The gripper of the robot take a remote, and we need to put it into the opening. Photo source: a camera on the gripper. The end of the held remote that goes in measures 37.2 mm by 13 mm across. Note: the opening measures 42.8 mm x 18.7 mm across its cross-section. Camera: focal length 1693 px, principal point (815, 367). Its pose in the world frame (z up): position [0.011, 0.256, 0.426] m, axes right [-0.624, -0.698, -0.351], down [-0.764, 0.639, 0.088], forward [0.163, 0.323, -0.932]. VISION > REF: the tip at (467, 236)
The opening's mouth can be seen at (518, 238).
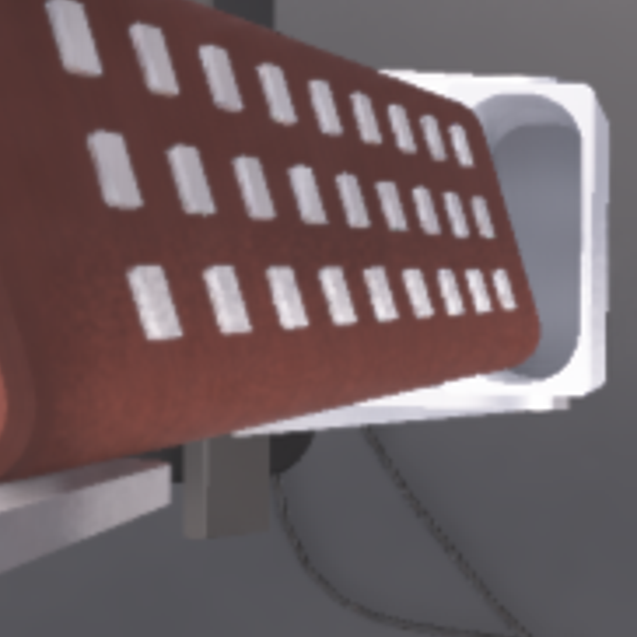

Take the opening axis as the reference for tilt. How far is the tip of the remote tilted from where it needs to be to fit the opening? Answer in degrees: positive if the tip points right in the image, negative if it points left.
+7°

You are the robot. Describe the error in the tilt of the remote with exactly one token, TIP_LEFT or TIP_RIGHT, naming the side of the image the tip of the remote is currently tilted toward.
TIP_RIGHT

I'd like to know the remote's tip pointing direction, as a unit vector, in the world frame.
[0.16, 0.24, -0.96]
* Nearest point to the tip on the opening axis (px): (500, 230)

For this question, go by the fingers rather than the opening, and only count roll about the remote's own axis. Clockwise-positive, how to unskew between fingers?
+17°

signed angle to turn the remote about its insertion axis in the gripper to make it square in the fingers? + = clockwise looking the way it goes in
+17°

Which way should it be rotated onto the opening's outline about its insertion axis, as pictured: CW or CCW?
CW

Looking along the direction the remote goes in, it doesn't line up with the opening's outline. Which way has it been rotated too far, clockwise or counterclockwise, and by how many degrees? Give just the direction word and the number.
counterclockwise 17
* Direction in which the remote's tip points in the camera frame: [0.06, -0.05, 1.00]
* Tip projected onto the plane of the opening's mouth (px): (487, 244)
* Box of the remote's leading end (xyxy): [401, 110, 532, 362]

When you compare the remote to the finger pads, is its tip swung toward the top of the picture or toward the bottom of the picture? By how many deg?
Up, 2°

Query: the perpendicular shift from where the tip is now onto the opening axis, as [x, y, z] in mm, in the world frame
[-2.1, -3.6, -1.9]

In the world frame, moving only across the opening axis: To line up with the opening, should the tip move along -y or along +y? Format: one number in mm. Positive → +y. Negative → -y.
-3.6
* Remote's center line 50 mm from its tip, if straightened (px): (399, 210)

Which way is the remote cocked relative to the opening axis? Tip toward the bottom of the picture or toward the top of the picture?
Up

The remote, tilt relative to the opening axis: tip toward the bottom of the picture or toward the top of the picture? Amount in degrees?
Up, 2°

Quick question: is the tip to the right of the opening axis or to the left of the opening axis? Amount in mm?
Left, 4.5 mm

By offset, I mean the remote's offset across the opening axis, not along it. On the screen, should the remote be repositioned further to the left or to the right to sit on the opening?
It should be repositioned further to the right.

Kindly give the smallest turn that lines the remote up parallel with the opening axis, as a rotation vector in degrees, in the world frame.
[7, -3, 0]
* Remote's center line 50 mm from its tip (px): (339, 226)
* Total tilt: 7°
